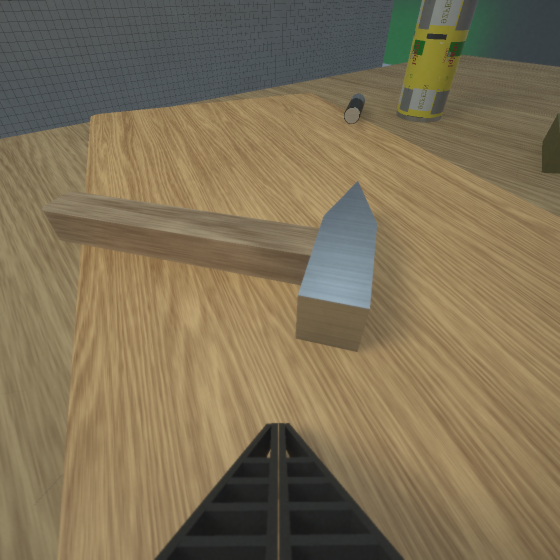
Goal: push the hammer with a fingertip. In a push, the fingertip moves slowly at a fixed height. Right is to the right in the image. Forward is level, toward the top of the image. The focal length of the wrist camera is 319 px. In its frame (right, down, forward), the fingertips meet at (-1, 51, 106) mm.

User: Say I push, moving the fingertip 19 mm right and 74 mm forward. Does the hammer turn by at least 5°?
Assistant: No

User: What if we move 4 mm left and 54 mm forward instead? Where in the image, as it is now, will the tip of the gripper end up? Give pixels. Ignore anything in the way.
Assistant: (269, 312)

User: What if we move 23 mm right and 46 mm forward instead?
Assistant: (330, 325)
